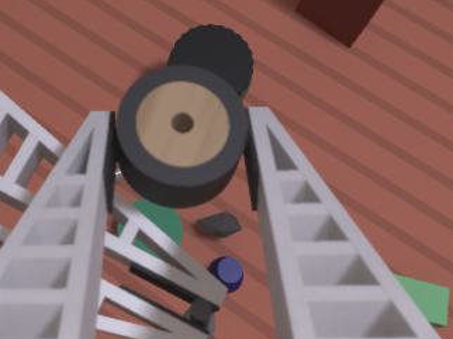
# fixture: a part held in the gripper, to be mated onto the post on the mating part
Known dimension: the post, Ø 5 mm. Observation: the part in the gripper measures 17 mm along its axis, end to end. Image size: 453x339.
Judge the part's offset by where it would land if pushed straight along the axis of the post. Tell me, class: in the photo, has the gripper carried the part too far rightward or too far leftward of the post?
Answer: It has carried it too far leftward.
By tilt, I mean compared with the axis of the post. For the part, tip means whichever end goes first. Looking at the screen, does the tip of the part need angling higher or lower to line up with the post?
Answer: Higher
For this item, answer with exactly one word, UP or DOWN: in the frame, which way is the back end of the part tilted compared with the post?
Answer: UP
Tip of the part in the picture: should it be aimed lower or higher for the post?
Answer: higher
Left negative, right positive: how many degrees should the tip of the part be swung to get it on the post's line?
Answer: 5.0°
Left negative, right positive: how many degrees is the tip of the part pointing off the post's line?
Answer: -5.0°
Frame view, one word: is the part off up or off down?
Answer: up
